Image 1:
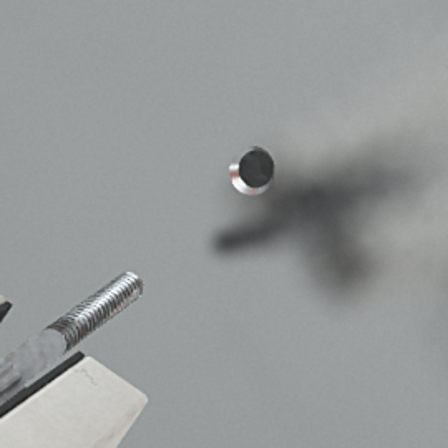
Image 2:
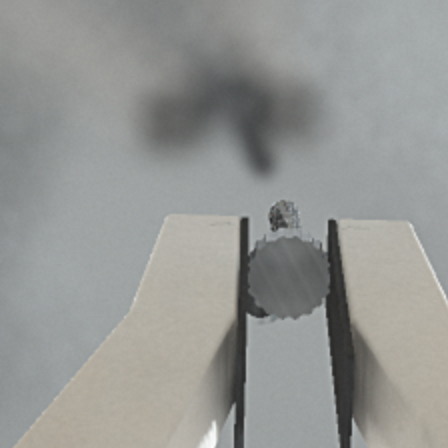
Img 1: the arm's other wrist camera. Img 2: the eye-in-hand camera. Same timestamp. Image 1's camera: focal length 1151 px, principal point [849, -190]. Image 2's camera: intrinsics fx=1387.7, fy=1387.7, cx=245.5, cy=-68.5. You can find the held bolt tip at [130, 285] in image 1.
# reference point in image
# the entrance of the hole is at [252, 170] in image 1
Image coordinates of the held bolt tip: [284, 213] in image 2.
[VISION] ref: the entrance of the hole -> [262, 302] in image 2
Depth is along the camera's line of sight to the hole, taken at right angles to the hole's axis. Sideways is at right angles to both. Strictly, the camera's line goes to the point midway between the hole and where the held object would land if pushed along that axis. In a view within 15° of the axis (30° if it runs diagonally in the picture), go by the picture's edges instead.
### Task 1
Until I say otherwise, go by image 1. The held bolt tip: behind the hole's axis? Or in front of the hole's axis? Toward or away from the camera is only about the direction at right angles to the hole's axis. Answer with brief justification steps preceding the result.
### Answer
Image 1: tip at [130, 285], hole at [252, 170]
Image 2: tip at [284, 213], hole at [262, 302]
Let g be the gap along the axis, d the offset away from image 1's camera, and s the offset downward in image 1
s ≈ 7.8 mm
In image 1 it looks 17.1 mm out along the axis: 0.58 g + 0.81 d - 0.03 s = 17.1
In image 2 it looks -9.8 mm out along the axis: 0.44 g - 0.58 d - 0.69 s = -9.8
Solving: g = 9.3 mm, d = 14.7 mm
So: behind
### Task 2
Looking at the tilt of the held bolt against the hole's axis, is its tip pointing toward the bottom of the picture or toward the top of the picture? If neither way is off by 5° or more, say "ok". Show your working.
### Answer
Tip at [130, 285]
20 mm back along its center line: [10, 373]
If it were straight, that would be at [2, 345]
The difference has a component of 29.8 px toward the bottom of the picture
At about 8.86 px/mm, that's 29.8 / 8.86 = 3.4 mm
Its tail end leans asin(3.4 / 20) = 10° that way, so its tip points toward the top of the picture
So: up
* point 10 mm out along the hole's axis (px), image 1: [204, 189]
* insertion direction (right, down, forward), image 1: [0.12, 0.07, 0.99]
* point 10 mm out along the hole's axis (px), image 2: [272, 335]
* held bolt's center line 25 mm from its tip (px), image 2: [288, 272]
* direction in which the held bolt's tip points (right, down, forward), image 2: [0.01, -0.06, 1.00]
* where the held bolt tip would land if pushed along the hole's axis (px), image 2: [273, 189]
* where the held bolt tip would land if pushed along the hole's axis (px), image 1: [179, 262]
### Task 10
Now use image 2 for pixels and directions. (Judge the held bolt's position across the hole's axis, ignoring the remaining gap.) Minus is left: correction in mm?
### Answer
-6.8 mm
